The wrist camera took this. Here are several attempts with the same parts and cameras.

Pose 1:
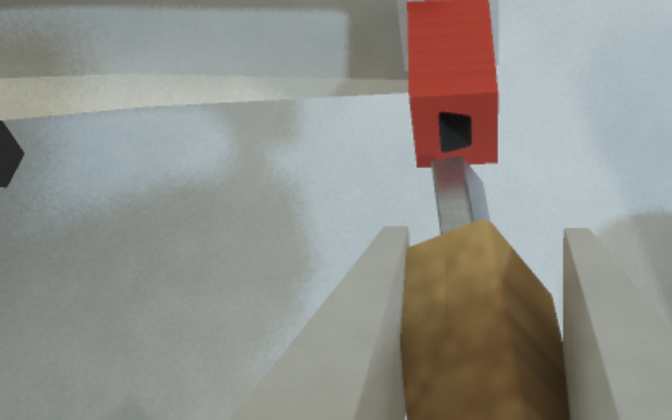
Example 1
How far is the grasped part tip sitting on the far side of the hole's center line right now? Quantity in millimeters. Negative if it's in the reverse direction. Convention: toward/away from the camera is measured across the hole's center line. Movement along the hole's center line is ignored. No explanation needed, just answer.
2.0

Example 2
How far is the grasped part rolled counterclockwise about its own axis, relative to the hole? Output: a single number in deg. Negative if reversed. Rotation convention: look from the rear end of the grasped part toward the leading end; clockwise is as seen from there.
23

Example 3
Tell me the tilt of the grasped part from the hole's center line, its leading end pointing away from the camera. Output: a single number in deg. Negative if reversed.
6
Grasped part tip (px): [459, 174]

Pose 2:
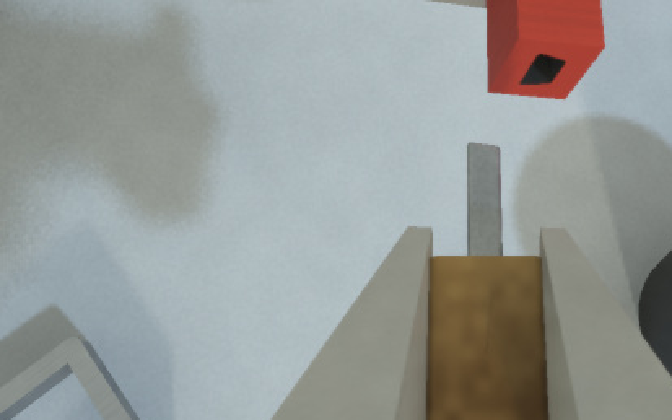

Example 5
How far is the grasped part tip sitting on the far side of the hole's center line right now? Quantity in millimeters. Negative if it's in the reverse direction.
-1.0

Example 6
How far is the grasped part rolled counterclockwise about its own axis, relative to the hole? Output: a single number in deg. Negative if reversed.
14

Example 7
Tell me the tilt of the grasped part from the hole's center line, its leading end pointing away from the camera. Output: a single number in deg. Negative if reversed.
0
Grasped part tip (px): [483, 155]

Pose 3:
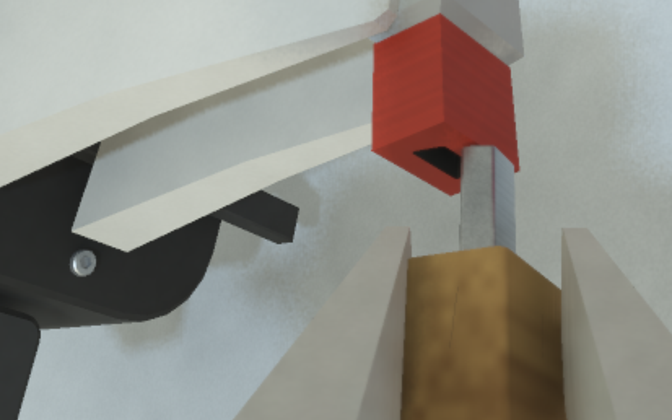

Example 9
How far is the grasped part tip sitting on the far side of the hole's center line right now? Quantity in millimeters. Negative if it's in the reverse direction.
-1.2

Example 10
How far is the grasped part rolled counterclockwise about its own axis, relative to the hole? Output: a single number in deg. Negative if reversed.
-11

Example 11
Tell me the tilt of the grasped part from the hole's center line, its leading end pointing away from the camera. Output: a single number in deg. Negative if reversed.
-4
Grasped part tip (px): [490, 158]

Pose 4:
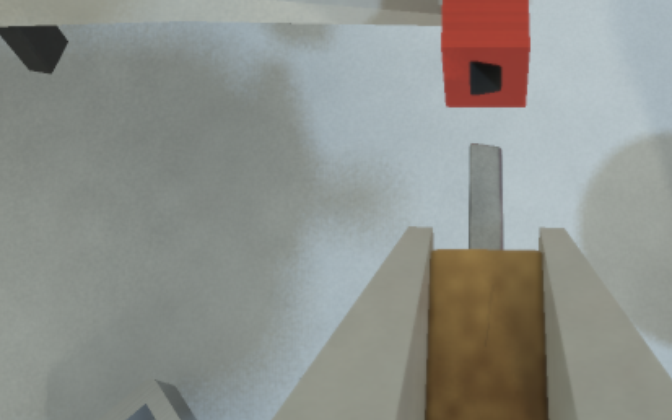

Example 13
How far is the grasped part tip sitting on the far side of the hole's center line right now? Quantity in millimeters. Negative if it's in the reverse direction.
0.0

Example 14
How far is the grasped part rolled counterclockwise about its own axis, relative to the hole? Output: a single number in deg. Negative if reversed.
0

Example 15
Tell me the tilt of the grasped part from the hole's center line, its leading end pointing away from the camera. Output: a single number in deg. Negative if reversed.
0
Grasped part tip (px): [485, 158]
